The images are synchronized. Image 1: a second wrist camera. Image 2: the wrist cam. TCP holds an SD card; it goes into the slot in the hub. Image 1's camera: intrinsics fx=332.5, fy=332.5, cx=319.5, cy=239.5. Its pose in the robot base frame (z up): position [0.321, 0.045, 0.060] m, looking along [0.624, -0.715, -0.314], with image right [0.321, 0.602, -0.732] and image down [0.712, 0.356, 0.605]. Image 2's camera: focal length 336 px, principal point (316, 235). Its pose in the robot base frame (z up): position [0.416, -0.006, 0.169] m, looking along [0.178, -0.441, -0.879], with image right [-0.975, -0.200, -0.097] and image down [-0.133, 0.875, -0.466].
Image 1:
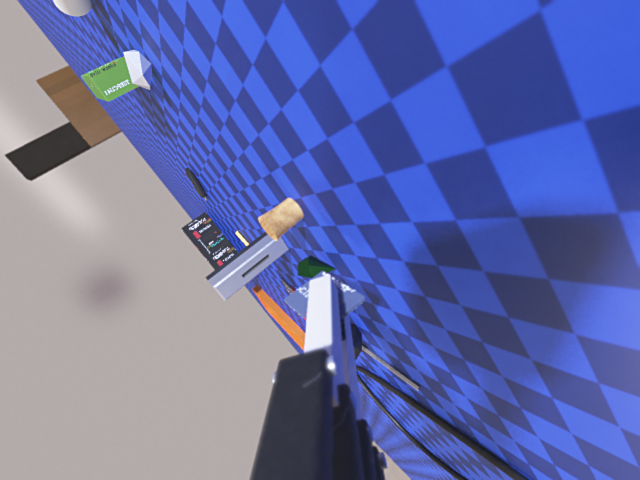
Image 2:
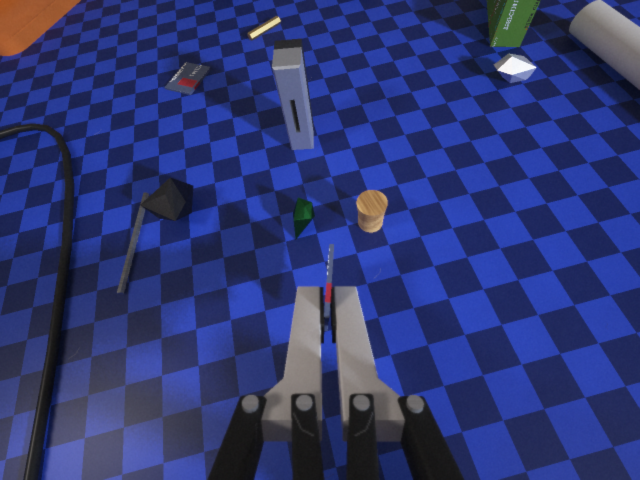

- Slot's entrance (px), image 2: (295, 117)
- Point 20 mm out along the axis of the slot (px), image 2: (293, 142)
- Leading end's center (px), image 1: (304, 286)

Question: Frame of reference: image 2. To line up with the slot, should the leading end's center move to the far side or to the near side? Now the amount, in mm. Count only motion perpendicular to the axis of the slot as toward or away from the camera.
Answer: Far side, 2 mm

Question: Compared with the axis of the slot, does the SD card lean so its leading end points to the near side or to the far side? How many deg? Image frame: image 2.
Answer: Near side, 0.4°
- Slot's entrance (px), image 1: (256, 265)

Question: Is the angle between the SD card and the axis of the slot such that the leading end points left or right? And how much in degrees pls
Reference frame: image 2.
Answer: Right, 4.4°

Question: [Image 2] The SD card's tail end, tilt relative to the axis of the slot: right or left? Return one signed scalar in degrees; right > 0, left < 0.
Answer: -4.4
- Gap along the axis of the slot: 90 mm
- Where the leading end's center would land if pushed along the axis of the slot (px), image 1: (242, 244)

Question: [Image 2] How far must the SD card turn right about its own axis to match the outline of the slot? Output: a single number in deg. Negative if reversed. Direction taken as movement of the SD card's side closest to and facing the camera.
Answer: -5.6
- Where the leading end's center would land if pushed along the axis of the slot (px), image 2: (328, 115)
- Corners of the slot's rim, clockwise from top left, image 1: (241, 275), (268, 254), (270, 256), (243, 278)
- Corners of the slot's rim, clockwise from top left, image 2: (289, 100), (294, 99), (300, 132), (295, 132)

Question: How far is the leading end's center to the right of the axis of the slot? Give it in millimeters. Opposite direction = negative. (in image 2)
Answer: +20
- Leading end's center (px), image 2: (330, 255)
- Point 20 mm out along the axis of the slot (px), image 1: (266, 273)
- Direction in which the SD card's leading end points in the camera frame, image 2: [0.08, -0.88, 0.46]
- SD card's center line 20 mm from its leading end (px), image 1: (327, 303)

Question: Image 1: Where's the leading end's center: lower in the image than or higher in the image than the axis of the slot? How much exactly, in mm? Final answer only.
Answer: Higher, 17 mm

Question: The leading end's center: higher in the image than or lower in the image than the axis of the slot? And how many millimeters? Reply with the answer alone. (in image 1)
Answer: Higher, 17 mm

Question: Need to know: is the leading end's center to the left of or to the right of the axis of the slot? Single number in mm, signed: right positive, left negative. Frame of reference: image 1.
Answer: -10
